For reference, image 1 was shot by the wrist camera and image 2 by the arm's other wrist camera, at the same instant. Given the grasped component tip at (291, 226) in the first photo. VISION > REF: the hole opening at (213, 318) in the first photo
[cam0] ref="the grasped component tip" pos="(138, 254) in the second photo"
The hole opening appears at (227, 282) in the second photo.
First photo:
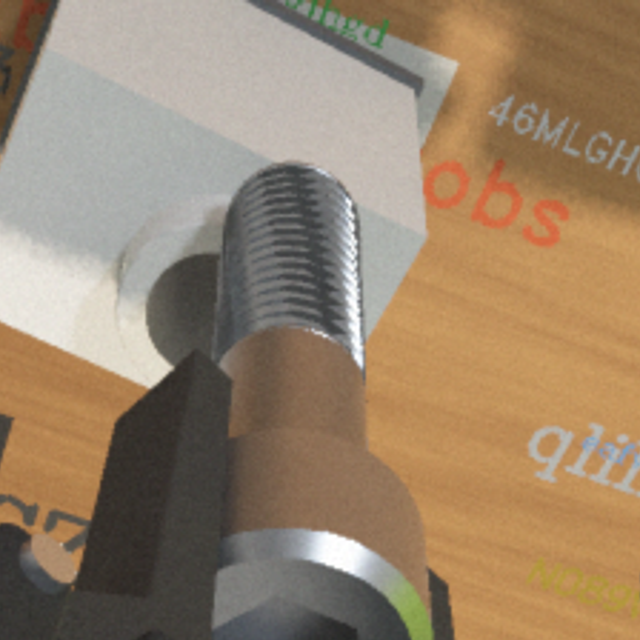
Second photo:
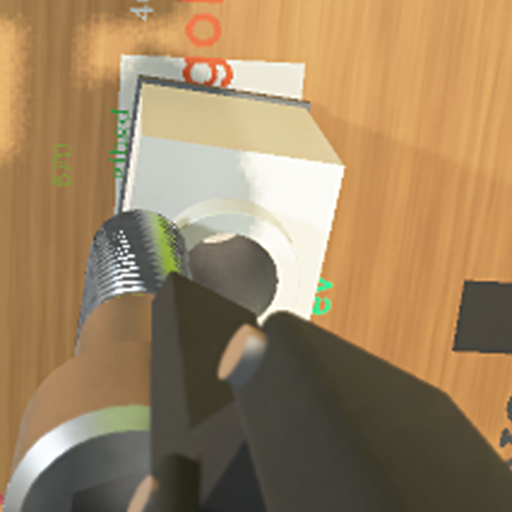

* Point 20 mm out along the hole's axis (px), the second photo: (234, 319)
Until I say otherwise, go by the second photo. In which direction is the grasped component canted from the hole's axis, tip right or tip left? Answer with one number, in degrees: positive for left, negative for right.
+1
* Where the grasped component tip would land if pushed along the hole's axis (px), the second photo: (138, 251)
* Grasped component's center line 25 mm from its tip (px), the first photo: (289, 310)
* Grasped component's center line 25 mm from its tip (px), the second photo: (137, 299)
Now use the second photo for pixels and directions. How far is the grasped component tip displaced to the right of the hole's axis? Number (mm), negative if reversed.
-17.4
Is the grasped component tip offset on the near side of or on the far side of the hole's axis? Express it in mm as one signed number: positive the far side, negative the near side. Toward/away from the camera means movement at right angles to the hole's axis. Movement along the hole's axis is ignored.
-8.2
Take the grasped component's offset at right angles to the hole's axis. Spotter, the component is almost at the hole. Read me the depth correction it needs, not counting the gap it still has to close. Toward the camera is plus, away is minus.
-8.2 mm
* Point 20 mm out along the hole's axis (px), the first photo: (205, 384)
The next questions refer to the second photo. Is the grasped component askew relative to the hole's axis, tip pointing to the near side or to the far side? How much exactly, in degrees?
1° to the far side
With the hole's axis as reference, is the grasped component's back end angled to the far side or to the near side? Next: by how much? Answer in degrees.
1° to the near side
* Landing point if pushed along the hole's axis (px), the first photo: (291, 220)
